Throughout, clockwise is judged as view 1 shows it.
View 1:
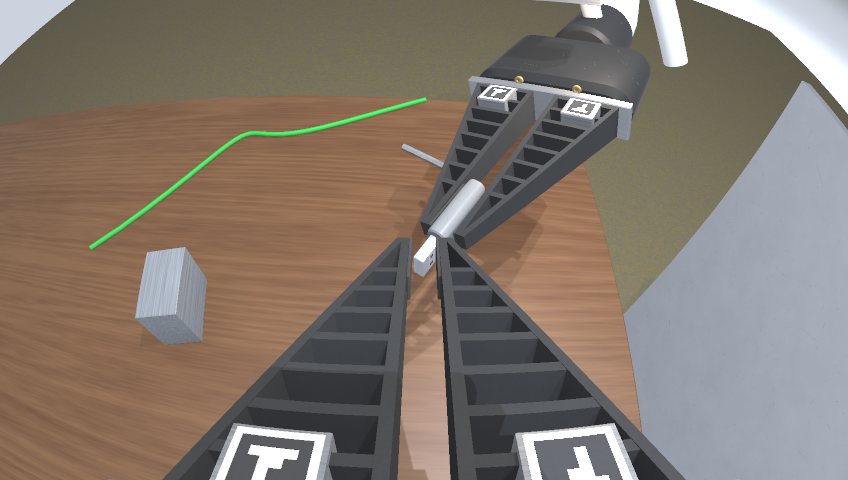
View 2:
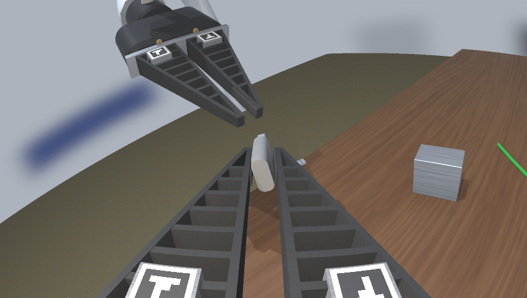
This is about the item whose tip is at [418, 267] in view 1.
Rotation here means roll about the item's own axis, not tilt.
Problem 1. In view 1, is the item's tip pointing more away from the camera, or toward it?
Toward
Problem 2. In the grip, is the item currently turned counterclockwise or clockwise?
Clockwise
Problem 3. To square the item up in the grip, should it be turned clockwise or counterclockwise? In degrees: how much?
17 degrees counterclockwise
